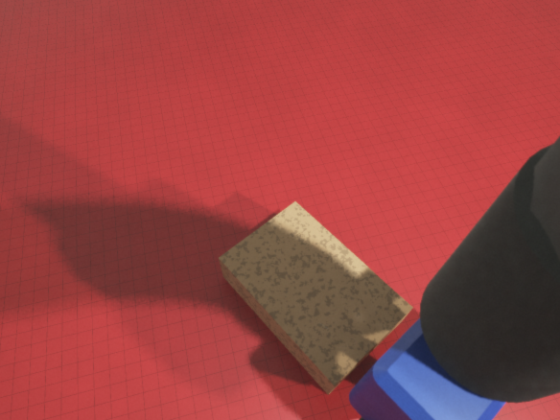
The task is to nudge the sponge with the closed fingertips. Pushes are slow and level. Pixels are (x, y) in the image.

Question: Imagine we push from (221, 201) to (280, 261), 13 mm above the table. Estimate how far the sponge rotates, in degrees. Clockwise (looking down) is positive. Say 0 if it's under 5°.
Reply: 0
